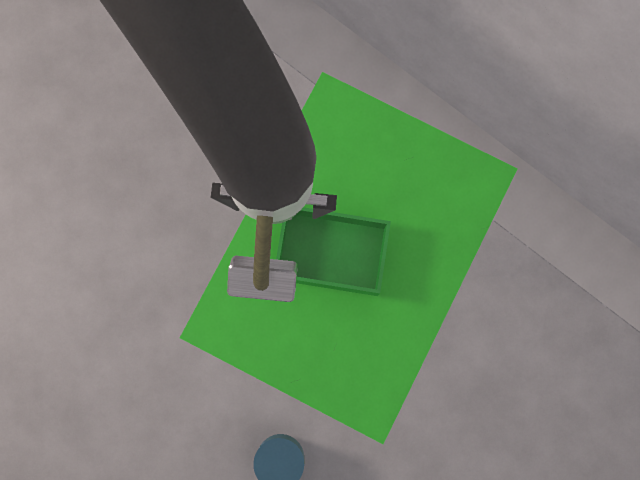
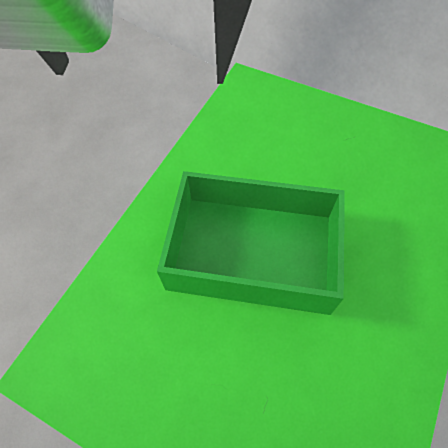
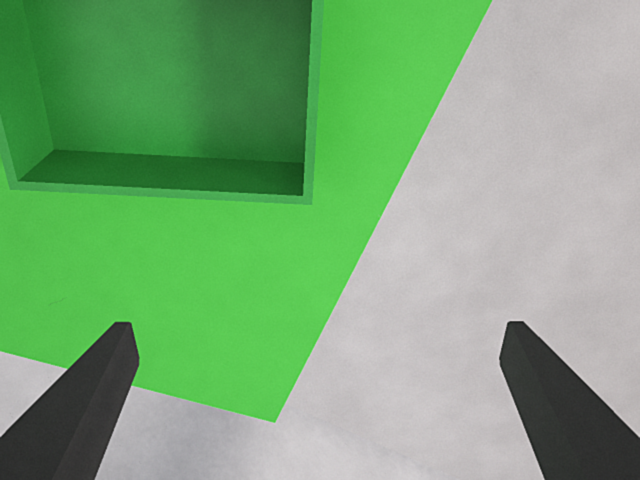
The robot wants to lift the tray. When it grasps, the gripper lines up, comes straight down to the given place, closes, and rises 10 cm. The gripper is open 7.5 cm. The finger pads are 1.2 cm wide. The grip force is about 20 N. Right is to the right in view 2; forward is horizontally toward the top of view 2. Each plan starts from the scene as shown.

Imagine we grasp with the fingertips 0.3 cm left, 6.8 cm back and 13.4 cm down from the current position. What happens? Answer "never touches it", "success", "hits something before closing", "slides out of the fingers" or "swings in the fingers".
never touches it

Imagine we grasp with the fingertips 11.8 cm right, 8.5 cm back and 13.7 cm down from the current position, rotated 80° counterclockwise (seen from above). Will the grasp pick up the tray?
No

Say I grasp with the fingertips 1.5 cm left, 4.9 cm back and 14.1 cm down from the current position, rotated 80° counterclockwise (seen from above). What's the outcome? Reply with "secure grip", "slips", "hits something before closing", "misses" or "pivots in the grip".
hits something before closing

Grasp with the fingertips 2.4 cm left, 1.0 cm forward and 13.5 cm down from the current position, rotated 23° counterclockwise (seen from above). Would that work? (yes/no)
no
